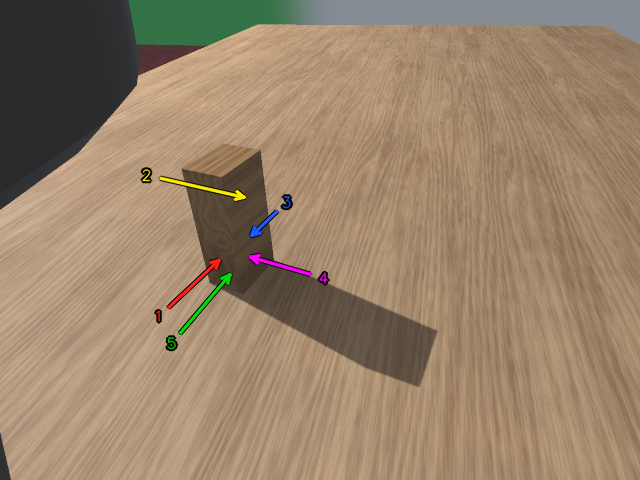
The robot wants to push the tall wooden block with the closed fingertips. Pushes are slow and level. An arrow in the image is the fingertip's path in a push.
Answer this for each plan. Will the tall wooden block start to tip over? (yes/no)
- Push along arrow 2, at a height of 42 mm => yes
